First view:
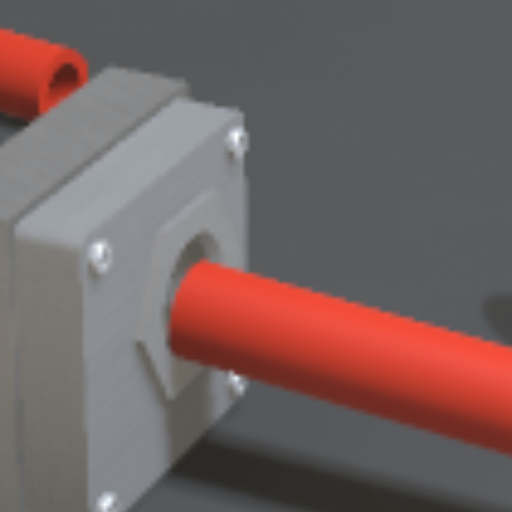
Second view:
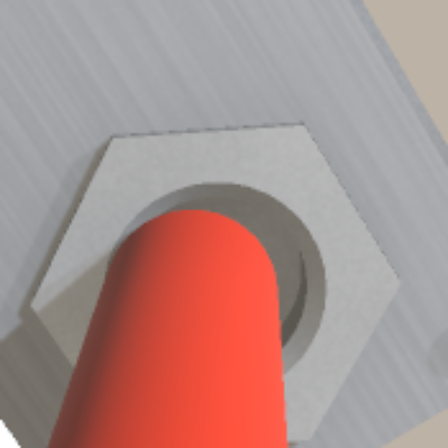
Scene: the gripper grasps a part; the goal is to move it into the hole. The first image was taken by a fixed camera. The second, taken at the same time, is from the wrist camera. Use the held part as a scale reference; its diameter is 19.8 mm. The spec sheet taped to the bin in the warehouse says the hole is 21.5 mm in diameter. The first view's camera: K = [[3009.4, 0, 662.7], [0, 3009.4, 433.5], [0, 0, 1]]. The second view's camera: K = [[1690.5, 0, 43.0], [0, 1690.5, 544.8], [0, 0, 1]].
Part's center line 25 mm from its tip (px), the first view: [308, 343]
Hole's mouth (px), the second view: [214, 294]
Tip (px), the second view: [190, 296]
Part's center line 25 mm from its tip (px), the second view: [182, 356]
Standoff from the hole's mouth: 0.0007 m
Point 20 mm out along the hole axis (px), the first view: [286, 316]
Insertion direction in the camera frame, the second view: [0.06, -0.38, 0.92]
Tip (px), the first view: [193, 309]
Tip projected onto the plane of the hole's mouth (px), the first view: [190, 309]
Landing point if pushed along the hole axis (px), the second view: [190, 294]
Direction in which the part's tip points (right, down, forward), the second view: [0.11, -0.38, 0.92]
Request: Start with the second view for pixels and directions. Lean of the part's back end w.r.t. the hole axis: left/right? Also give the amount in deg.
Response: 3 deg left
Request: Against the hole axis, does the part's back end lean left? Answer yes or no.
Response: Yes
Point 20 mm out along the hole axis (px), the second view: [221, 342]
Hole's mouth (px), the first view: [193, 295]
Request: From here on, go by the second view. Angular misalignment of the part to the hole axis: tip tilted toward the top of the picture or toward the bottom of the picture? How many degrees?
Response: 0 deg
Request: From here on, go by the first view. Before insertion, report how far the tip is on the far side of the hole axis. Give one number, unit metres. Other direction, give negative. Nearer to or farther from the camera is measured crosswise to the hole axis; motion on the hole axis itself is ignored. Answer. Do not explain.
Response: -0.0001
